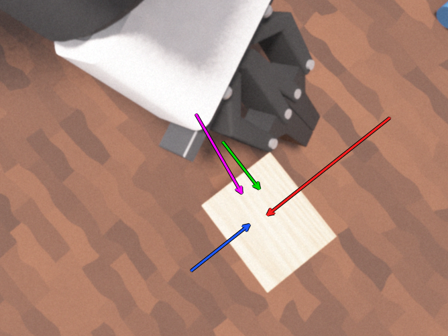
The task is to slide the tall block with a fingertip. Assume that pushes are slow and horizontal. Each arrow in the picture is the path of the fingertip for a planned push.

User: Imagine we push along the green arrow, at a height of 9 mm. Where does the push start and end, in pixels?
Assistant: From (223, 142) to (259, 188)

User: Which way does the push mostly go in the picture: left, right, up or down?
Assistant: down

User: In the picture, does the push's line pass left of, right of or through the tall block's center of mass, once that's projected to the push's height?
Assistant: Right of it

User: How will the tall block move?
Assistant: It slides, and turns clockwise by about 20° (seen from above).
